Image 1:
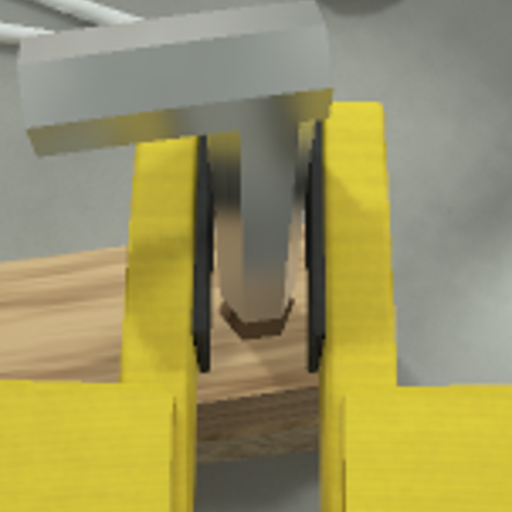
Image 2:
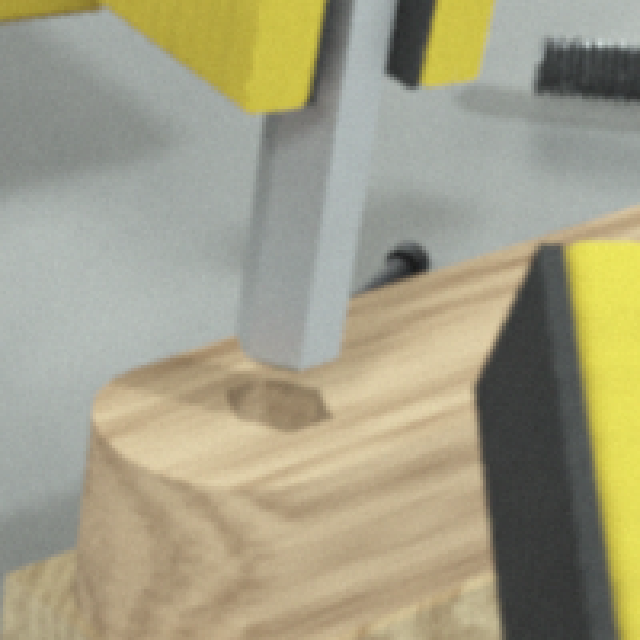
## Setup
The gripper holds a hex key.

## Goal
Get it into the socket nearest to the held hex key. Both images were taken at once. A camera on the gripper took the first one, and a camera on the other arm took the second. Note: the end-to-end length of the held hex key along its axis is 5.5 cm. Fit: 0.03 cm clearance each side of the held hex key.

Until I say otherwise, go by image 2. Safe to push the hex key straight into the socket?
Yes. It's lined up and straight, so push it straight in.
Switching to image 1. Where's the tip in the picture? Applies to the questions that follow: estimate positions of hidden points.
(257, 290)
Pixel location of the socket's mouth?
(256, 306)
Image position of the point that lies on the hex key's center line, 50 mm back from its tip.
(262, 67)
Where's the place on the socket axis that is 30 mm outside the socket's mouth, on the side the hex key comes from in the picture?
(258, 204)
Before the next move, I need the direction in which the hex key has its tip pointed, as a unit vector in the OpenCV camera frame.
[-0.03, 0.41, 0.91]
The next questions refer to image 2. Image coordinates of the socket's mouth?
(278, 404)
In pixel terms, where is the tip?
(285, 350)
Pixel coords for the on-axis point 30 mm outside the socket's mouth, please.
(328, 74)
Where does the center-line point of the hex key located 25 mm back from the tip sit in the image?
(326, 69)
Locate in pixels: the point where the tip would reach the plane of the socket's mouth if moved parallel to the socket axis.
(277, 405)
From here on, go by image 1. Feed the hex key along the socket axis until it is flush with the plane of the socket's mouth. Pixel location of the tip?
(257, 305)
